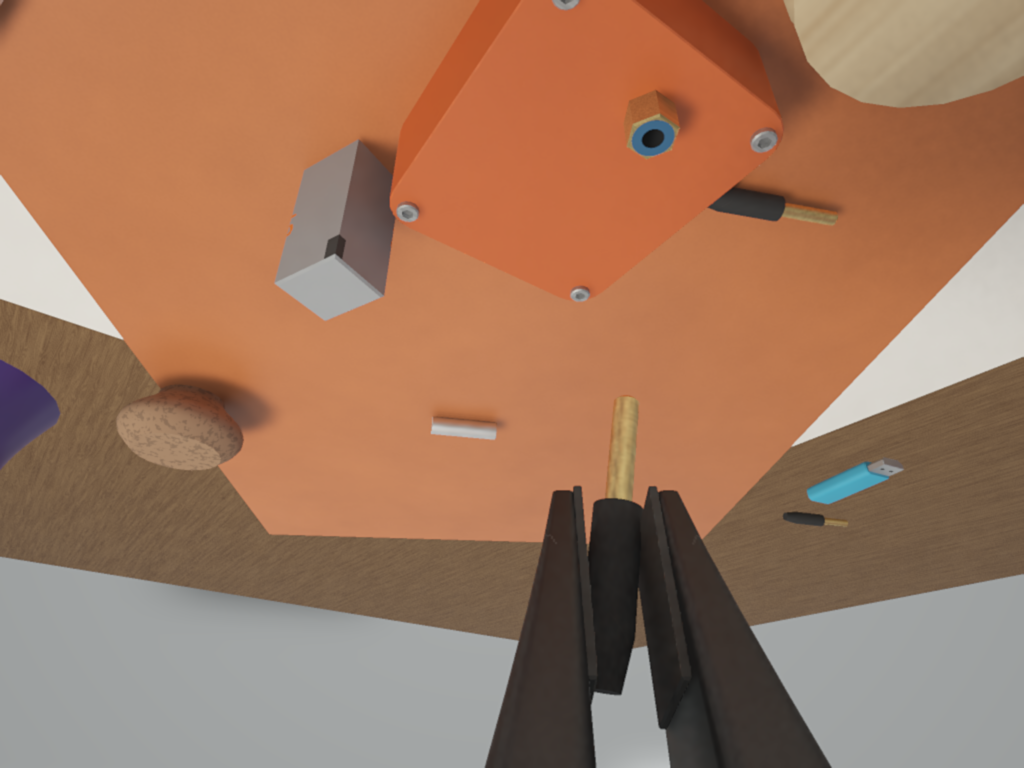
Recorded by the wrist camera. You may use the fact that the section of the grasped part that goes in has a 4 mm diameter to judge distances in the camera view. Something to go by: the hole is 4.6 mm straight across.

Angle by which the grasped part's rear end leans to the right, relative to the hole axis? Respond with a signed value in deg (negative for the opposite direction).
-9.0

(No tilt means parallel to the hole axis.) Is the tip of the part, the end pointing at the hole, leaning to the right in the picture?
Yes

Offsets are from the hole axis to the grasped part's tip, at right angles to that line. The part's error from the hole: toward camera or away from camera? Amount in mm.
Away from camera, 2.1 mm.

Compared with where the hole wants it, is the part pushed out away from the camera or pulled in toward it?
Pushed out

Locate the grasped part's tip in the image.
(626, 399)

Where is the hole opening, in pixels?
(653, 138)

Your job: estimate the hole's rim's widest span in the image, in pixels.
24

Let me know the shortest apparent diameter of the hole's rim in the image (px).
18

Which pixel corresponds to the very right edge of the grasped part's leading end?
(635, 399)

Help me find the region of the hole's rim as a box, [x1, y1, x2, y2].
[641, 128, 664, 148]

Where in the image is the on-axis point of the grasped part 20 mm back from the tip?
(616, 520)

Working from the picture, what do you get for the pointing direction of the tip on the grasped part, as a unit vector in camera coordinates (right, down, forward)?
[0.16, -0.85, 0.49]

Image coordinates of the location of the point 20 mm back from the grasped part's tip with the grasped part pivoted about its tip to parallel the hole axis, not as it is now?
(639, 520)

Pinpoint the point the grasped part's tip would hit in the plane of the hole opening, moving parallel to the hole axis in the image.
(602, 158)
